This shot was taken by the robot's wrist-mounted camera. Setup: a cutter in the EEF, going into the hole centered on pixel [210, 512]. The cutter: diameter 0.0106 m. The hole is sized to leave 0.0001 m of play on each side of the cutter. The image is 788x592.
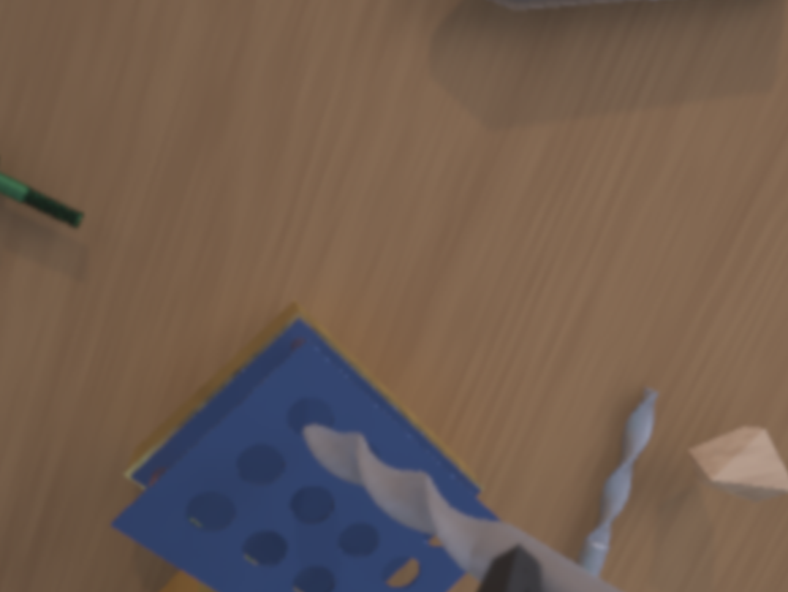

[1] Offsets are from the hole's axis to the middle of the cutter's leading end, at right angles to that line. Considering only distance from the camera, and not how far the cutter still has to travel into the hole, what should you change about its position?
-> Move it farther from the camera

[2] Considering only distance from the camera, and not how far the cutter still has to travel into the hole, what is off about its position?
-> It is too close to the camera

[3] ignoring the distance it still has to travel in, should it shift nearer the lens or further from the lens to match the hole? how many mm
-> further from the lens, 22 mm

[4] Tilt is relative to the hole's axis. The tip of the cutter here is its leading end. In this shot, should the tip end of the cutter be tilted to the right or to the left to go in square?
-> It should be tilted to the right.

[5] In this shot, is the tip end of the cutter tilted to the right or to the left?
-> It's tilted to the left.

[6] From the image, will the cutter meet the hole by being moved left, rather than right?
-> Yes
